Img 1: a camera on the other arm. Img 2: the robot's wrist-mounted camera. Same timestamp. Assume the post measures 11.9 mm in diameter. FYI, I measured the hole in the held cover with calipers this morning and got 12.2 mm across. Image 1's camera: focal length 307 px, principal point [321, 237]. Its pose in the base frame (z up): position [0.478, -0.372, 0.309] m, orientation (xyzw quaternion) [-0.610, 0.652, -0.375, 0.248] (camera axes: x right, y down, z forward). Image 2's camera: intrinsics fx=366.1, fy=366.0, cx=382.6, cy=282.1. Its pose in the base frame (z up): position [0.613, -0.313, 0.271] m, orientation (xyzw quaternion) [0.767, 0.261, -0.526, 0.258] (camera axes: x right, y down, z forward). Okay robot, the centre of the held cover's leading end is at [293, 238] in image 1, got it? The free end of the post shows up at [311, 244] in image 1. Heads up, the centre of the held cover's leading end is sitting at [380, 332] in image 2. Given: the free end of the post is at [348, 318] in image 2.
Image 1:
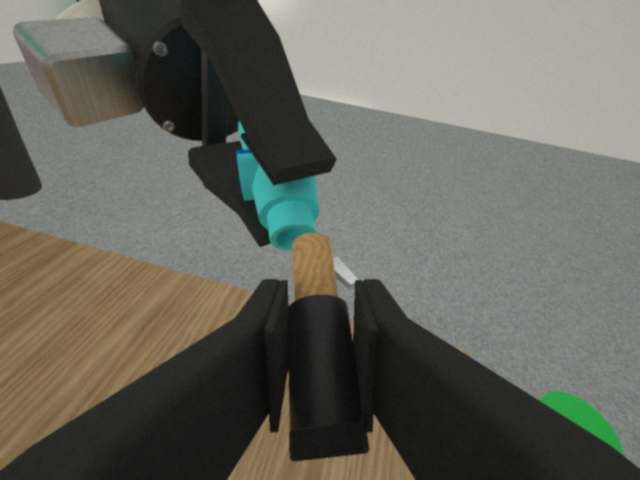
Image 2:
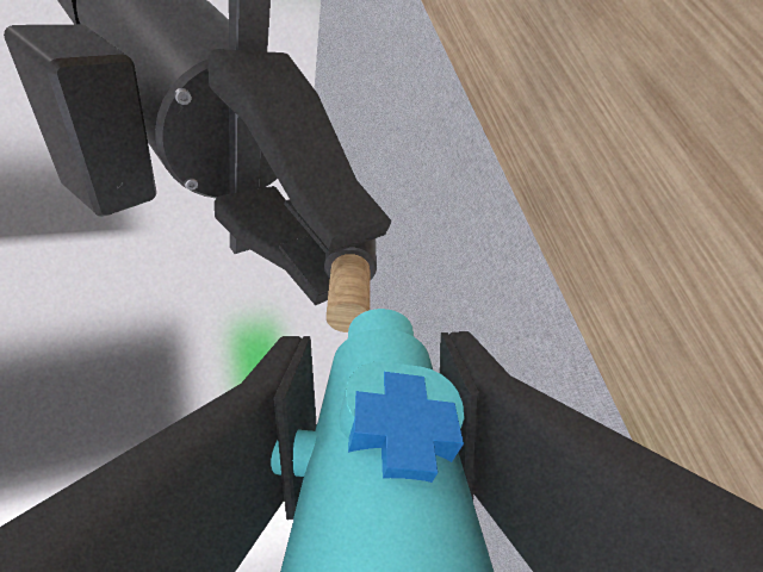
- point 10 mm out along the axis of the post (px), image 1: [309, 219]
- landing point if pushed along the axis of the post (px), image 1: [294, 258]
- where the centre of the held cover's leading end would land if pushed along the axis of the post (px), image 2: [379, 309]
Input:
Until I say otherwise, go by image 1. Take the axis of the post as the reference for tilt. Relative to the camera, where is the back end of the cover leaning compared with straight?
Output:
Toward the camera
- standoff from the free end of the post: 7.9 mm
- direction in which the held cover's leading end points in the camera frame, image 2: [-0.02, -0.59, 0.80]
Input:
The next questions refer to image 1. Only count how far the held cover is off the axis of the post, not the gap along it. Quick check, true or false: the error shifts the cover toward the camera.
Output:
False
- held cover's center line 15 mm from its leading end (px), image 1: [287, 204]
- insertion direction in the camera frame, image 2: [-0.03, -0.68, 0.73]
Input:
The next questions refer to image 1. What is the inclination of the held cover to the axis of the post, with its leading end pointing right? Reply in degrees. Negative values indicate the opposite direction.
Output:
6
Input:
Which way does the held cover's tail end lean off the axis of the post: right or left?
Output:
left
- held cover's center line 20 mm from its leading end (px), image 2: [382, 402]
